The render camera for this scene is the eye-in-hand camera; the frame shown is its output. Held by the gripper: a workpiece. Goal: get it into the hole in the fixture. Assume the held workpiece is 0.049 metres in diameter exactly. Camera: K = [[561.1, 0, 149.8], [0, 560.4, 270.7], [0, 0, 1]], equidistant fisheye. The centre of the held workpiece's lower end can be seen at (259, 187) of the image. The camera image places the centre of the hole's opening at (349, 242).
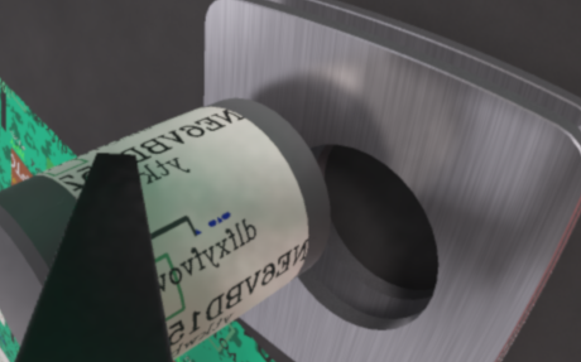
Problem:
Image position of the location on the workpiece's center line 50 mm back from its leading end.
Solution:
(99, 271)
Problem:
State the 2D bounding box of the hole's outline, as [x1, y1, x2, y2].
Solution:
[274, 144, 438, 330]
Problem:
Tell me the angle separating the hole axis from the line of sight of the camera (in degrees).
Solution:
45.0°
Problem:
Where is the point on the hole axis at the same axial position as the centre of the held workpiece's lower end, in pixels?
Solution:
(331, 254)
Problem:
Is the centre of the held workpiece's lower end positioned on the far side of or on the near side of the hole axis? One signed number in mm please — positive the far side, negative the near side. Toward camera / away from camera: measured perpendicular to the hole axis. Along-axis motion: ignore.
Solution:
+10
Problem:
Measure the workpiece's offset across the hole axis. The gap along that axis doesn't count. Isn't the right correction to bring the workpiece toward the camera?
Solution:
Yes
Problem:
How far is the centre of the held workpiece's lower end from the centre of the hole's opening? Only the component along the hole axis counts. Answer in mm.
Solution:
8 mm
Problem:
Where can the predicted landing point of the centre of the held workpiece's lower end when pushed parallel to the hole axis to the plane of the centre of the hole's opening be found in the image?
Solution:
(278, 176)
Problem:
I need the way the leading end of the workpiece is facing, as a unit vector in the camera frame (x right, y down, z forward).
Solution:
[0.79, -0.44, 0.44]
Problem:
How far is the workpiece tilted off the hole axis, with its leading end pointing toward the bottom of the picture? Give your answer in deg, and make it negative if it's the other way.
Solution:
+0.2
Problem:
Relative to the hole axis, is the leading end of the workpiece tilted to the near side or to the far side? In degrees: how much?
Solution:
near side, 0.3°
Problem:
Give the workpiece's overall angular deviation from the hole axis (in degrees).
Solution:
0.4°
